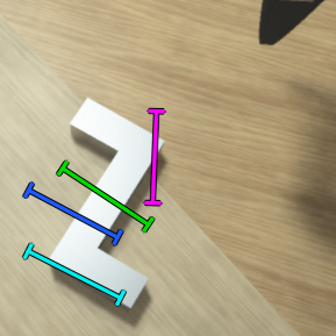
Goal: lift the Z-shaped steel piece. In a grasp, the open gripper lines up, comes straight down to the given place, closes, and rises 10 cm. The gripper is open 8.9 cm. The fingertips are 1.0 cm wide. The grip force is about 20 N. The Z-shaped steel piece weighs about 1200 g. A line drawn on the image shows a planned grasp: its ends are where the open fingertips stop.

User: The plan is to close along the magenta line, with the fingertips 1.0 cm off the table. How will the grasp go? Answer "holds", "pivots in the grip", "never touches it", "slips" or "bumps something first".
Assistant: slips
